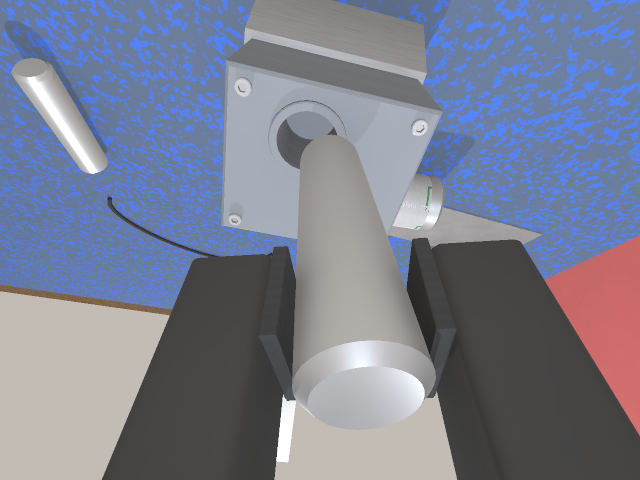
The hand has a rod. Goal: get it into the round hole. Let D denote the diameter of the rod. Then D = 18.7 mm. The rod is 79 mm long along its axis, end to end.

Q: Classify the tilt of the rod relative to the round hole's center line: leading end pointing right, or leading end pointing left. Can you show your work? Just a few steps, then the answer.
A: Leading end at (329, 161)
50 mm back along its center line: (344, 259)
If it were straight, that would be at (327, 272)
The difference has a component of 14.6 px right
At about 5.0 px/mm, that's 14.6 / 5.0 = 2.9 mm
Its back end leans asin(2.9 / 50) = 3° that way, so its leading end points left
Answer: left
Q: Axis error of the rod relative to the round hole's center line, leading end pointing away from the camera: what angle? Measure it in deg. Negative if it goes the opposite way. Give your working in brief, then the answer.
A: Leading end at (329, 161)
50 mm back along its center line: (344, 259)
If it were straight, that would be at (327, 272)
The difference has a component of 13.8 px toward the camera
At about 3.65 px/mm, that's 13.8 / 3.65 = 3.8 mm
Its back end leans asin(3.8 / 50) = 4° that way, so its leading end points away from the camera
Answer: +4
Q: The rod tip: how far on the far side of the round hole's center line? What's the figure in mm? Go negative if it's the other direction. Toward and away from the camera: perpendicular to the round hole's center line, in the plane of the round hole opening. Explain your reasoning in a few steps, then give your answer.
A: Leading end at (329, 161), round hole at (307, 142)
Gap along the axis ≈ 1.8 mm
Pushed straight in, it lands at (329, 159)
Its miss has a component of 15.0 px away from the camera
Scale that way ≈ 2.96 px/mm
Offset = 15.0 / 2.96 = 5.1 mm
Answer: +5.1
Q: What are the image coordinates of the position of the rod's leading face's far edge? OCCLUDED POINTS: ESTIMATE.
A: (327, 182)
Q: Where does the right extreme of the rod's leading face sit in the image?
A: (352, 163)
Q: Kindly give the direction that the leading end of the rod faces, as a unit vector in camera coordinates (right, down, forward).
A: [-0.03, -0.58, 0.82]
